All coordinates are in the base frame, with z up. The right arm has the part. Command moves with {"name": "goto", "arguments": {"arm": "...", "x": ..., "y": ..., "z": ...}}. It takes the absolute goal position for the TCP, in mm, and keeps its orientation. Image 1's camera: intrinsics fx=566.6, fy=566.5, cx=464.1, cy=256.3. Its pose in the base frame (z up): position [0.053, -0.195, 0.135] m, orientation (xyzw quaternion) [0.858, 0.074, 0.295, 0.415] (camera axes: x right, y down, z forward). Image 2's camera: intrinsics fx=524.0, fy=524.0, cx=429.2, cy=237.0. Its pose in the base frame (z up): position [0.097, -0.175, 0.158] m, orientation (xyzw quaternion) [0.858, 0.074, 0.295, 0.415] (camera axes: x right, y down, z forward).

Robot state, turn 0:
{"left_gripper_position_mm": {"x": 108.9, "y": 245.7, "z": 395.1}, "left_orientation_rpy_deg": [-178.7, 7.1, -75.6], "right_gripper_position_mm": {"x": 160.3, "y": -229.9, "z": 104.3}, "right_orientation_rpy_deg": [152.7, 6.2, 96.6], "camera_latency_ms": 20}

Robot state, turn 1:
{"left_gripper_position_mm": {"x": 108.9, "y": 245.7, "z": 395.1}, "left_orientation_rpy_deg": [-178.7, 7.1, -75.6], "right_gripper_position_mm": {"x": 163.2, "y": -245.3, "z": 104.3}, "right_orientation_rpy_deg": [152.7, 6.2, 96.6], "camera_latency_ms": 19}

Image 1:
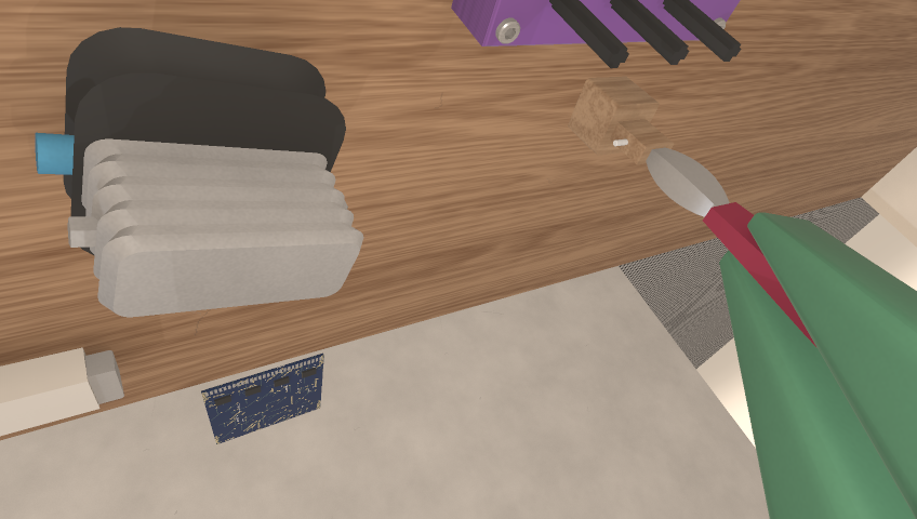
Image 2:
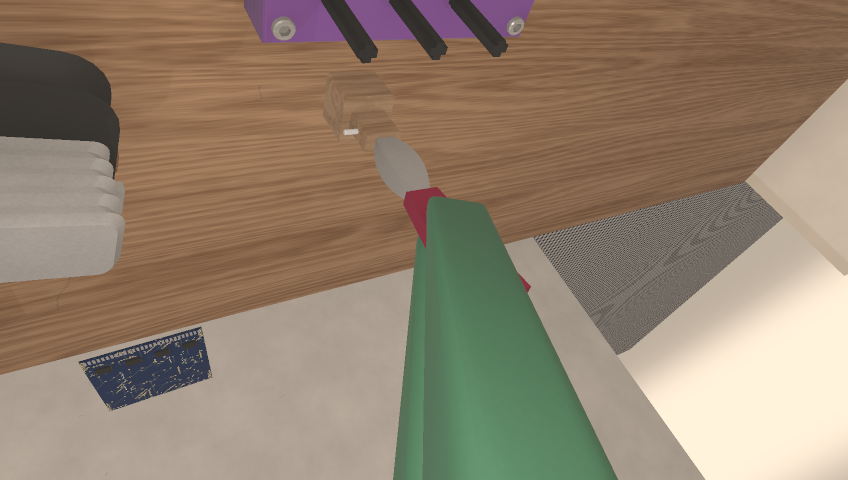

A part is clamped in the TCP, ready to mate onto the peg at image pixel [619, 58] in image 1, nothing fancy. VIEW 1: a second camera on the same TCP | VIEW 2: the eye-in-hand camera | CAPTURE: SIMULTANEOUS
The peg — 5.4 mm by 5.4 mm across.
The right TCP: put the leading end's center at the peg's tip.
{"name": "goto", "arguments": {"arm": "right", "x": 168.2, "y": -236.2, "z": 99.4}}
